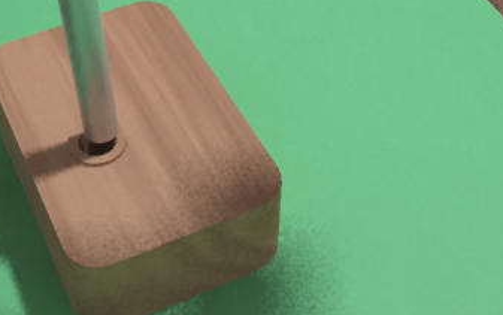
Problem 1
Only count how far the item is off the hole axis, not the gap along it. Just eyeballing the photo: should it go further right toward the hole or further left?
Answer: It should go further left.
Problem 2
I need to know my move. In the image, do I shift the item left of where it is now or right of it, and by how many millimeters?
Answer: Left of it, 1.6 mm
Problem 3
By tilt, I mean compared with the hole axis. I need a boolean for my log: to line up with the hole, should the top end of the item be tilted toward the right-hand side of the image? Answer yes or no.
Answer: yes
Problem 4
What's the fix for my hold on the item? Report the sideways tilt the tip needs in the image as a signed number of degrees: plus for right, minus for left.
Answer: -2°
